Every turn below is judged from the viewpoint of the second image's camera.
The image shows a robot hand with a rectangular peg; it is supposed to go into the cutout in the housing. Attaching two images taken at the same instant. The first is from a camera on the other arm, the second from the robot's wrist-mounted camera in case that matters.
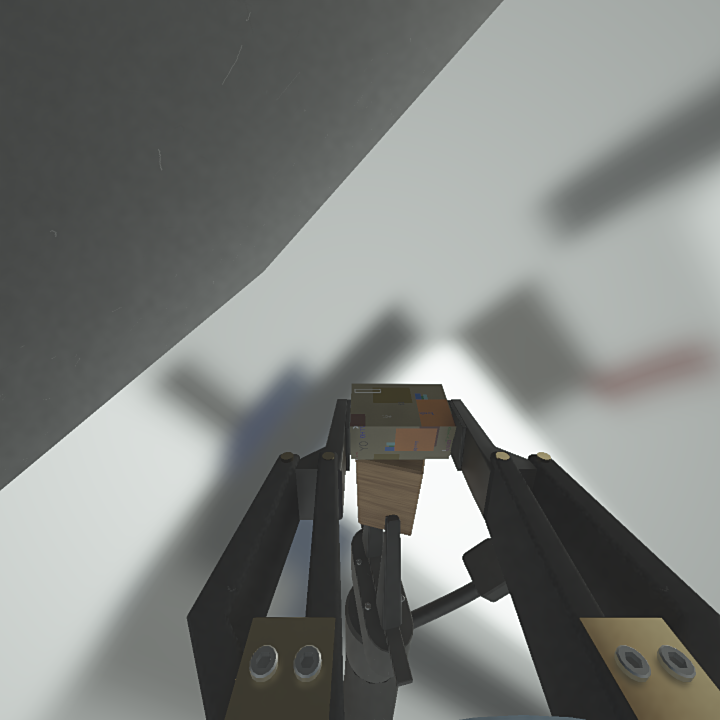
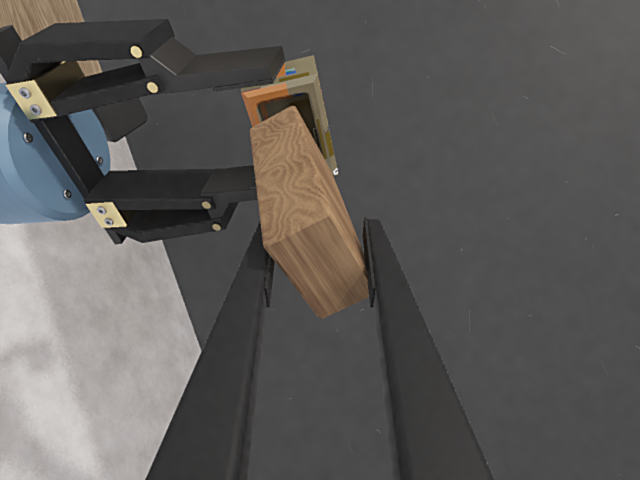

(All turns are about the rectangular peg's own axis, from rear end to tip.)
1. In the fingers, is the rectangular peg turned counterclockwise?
yes
